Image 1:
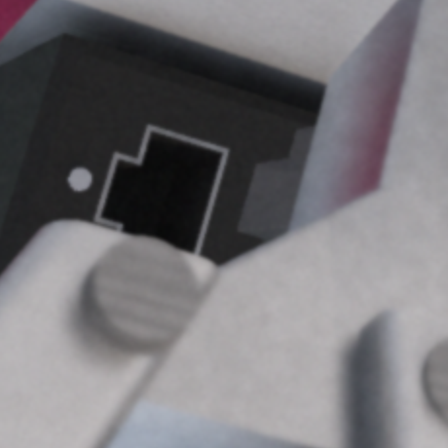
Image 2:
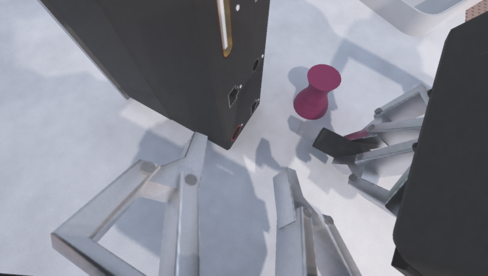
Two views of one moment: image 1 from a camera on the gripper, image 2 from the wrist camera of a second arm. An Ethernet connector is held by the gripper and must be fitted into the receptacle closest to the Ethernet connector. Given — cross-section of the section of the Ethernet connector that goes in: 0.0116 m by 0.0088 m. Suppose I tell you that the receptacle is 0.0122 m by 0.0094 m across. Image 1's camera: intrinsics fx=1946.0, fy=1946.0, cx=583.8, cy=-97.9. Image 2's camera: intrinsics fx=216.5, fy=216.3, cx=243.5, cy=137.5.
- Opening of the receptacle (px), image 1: (168, 205)
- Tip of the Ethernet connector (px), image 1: (313, 219)
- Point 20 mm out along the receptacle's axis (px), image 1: (237, 194)
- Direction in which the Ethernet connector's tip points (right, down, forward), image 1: [-0.49, 0.17, 0.86]
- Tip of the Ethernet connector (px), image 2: (299, 127)
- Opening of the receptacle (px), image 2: (253, 107)
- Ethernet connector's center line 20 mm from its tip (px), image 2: (323, 140)
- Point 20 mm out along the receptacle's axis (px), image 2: (274, 117)
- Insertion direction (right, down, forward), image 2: [-0.86, -0.46, 0.21]
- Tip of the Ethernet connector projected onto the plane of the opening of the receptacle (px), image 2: (253, 105)
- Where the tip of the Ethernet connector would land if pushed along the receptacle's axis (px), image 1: (158, 236)
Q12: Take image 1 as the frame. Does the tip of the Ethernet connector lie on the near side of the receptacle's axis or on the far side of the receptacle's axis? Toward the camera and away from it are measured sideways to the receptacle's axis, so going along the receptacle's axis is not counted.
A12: Near side
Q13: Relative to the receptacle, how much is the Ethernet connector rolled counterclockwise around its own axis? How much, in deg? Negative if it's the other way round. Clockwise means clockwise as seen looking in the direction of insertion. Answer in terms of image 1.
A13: -1
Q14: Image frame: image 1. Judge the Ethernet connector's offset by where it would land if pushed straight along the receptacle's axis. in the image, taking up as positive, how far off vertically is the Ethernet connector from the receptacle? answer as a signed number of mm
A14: -3 mm
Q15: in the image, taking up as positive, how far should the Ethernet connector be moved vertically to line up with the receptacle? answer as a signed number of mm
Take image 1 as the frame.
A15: +3 mm
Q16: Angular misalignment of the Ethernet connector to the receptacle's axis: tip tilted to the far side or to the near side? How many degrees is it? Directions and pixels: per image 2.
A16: 0°
